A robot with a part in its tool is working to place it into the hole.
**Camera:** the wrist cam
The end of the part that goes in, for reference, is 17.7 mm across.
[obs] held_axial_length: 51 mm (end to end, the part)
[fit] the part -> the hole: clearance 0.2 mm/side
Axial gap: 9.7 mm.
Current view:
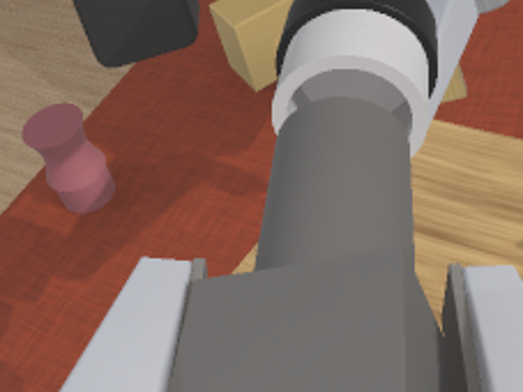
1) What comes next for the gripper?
Swing the part's tail end 2.7 deg to the left, pivoting on its leading end. Move the part 2.3 mm away from the viewer. Then slide it straight in.
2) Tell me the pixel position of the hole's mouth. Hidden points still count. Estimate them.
(349, 120)
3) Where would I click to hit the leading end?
(342, 150)
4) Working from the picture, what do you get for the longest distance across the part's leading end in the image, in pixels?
134 px
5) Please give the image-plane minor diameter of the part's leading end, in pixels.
101 px
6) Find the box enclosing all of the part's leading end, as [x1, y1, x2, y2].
[275, 97, 409, 198]
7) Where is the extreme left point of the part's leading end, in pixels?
(276, 142)
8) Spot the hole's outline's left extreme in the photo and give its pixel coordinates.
(286, 111)
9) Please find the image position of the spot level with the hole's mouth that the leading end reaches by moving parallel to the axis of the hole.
(348, 107)
